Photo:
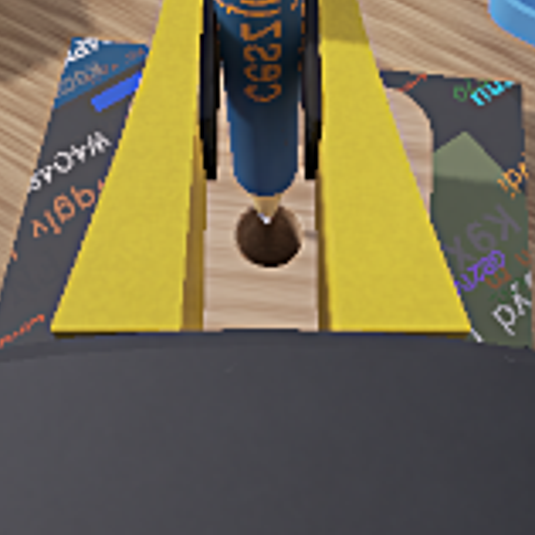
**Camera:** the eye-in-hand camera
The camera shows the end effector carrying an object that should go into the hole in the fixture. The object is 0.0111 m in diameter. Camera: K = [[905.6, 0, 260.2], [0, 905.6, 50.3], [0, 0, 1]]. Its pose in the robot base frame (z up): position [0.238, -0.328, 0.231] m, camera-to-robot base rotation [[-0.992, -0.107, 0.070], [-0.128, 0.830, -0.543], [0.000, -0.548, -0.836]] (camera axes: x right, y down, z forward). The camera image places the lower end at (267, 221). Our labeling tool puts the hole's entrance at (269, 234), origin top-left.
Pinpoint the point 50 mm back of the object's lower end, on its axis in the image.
(263, 100)
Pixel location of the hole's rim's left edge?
(236, 233)
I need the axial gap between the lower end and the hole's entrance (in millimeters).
3.2 mm
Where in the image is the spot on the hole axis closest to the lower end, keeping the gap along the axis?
(270, 228)
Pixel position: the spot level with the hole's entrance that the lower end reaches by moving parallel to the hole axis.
(267, 227)
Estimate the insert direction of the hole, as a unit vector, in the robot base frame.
[0.00, 0.00, -1.00]
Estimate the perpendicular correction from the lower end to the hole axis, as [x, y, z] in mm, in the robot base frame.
[-0.7, 1.4, 0.0]
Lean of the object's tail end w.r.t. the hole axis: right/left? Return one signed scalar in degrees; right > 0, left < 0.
-1
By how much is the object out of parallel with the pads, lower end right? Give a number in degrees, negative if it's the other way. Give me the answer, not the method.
1
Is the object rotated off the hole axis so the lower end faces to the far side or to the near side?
Far side
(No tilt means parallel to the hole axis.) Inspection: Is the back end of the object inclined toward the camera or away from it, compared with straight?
The back end is inclined 2° toward the camera.
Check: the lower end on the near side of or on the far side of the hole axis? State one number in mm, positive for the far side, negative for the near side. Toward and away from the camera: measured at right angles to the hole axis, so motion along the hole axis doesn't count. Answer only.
1.4
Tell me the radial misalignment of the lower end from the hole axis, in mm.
1.5 mm
